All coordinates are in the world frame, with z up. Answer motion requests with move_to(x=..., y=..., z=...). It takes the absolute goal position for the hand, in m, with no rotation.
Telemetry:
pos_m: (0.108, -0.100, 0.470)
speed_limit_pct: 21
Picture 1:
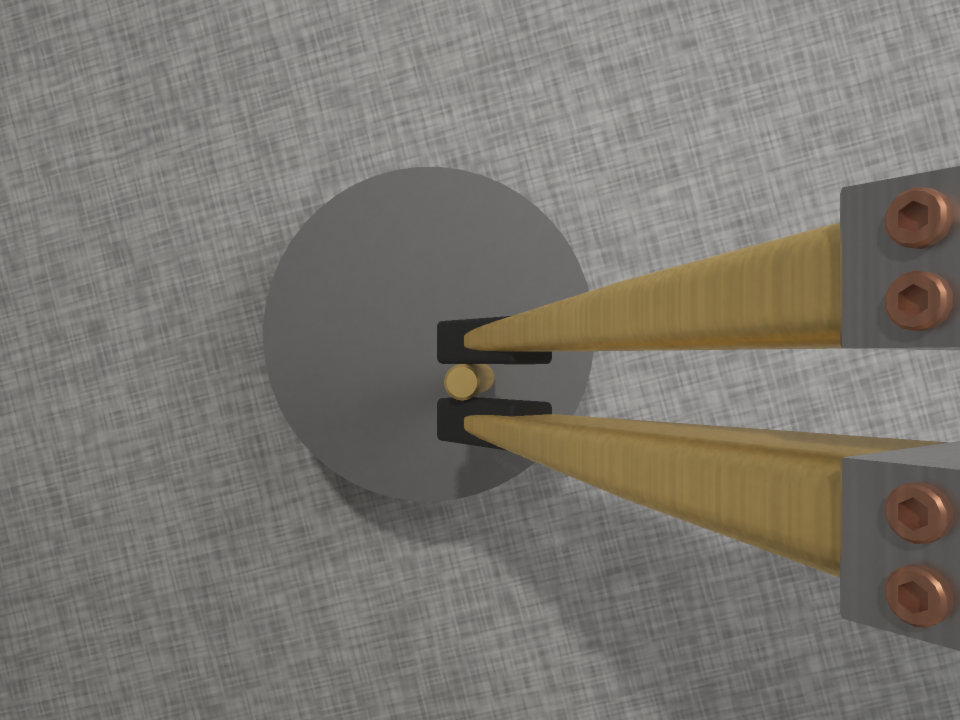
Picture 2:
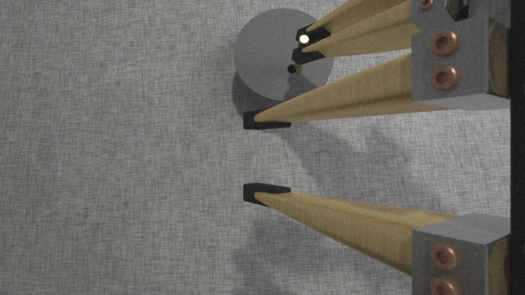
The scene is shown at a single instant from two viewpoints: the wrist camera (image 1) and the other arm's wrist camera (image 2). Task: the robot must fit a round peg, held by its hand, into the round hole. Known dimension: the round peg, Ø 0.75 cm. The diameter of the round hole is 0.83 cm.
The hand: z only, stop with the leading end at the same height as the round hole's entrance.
move_to(x=0.108, y=-0.100, z=0.469)
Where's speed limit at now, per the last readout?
21%
